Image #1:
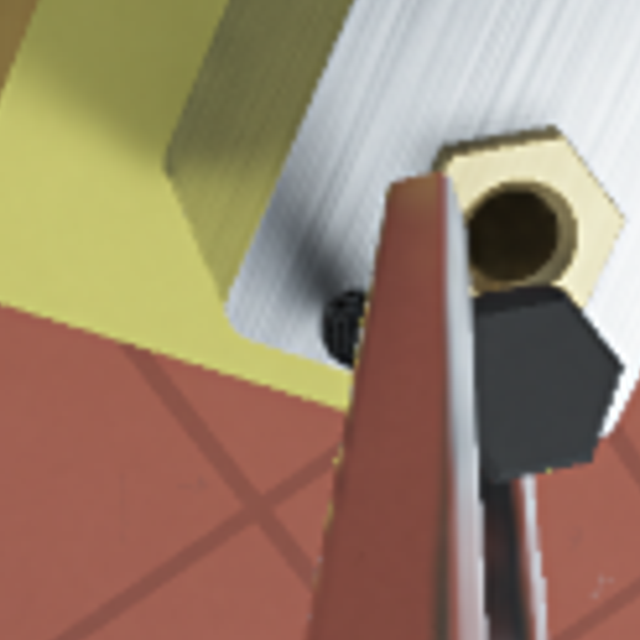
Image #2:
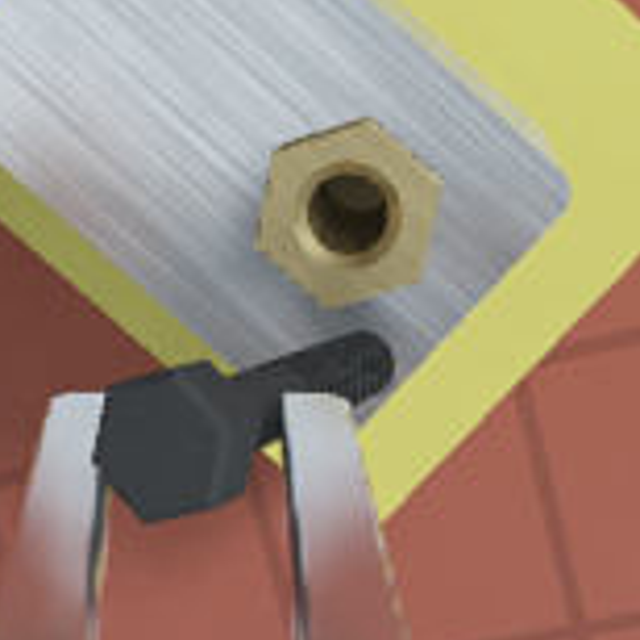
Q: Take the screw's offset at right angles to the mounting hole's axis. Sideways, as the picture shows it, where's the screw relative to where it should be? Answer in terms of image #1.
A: Too far left
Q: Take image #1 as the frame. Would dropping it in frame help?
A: No
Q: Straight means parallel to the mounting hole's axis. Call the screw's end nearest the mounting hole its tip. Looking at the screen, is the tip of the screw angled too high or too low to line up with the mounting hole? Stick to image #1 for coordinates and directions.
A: Too low
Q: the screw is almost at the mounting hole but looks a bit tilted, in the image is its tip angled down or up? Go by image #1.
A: its tip is angled down.
